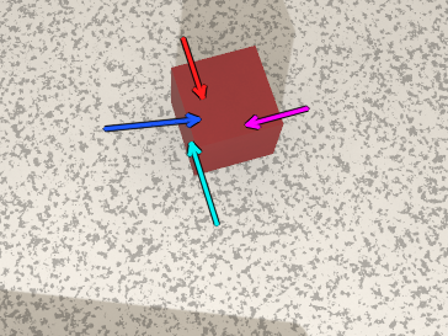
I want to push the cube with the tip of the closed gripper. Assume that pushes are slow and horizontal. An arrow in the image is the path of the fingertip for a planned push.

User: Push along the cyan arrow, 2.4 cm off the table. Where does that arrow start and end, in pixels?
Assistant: From (216, 224) to (191, 143)

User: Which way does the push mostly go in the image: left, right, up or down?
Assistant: up

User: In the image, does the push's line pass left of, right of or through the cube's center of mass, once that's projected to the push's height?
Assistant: Left of it

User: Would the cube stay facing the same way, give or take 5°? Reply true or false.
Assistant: false
